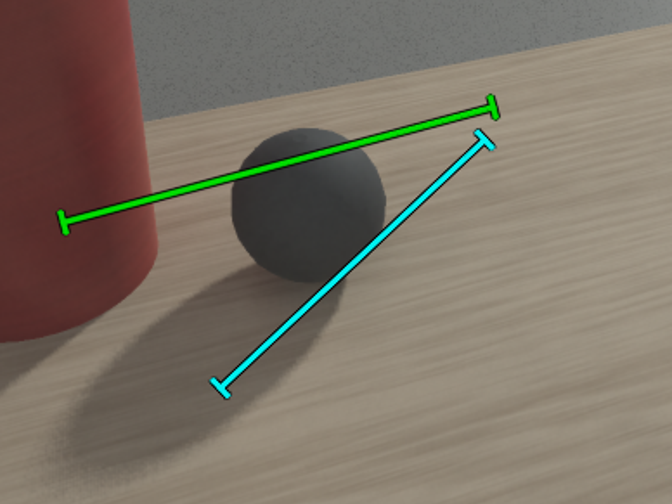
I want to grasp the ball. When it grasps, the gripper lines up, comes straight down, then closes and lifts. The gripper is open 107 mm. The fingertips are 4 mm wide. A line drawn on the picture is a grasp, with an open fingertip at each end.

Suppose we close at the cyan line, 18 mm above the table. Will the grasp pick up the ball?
No.
